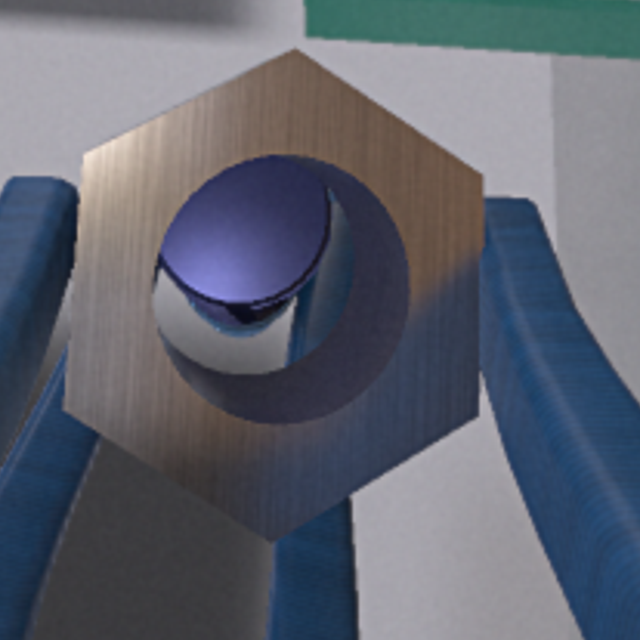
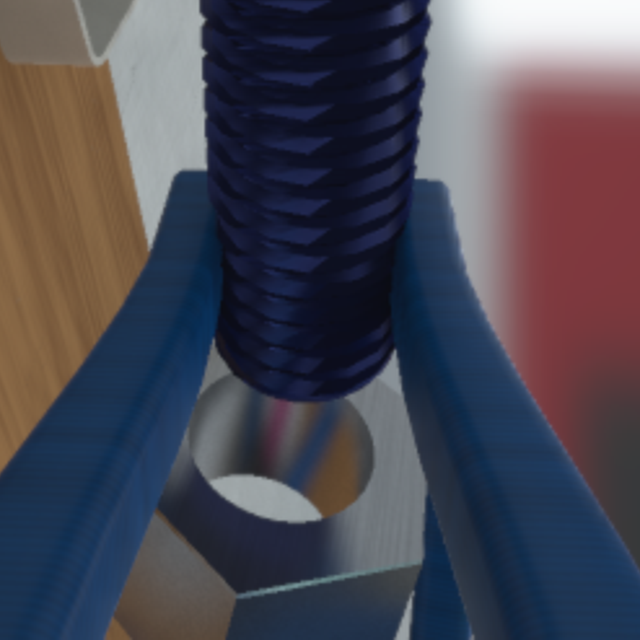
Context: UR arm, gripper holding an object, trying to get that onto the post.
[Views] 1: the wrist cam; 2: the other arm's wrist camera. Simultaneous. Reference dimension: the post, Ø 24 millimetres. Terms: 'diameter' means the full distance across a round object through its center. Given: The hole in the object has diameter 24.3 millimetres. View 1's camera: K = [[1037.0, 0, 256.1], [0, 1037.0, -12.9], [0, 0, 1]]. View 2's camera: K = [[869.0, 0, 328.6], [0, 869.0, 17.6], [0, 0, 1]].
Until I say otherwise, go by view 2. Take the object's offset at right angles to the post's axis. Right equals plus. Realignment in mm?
3 mm
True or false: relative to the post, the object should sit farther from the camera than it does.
True
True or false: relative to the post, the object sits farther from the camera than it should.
False
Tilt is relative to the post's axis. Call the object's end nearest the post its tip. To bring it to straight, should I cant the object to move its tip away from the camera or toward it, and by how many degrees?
Tip toward the camera, 8.5°
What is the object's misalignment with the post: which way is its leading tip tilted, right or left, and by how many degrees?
Right, 11.2 degrees
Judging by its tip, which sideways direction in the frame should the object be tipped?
Left
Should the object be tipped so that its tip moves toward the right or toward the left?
Its tip should move toward the left.
